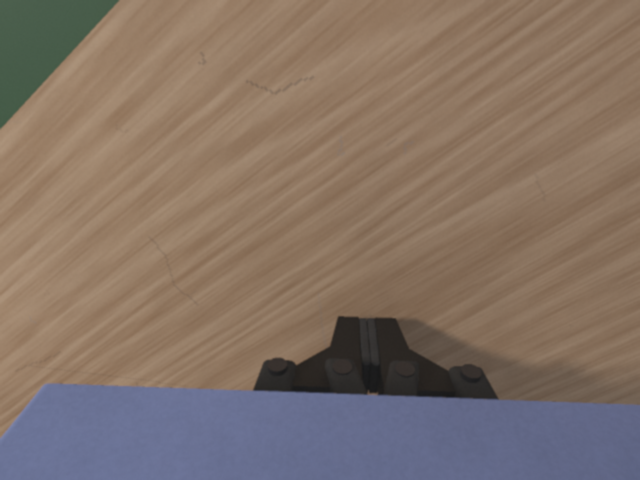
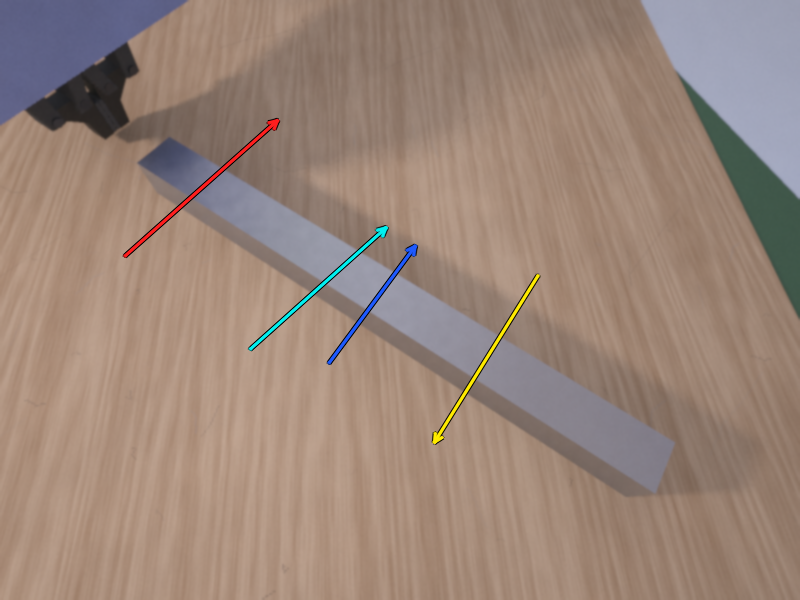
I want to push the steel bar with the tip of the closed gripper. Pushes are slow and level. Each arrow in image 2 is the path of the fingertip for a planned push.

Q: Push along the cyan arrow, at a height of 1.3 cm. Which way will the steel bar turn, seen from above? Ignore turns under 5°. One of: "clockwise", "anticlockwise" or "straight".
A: clockwise
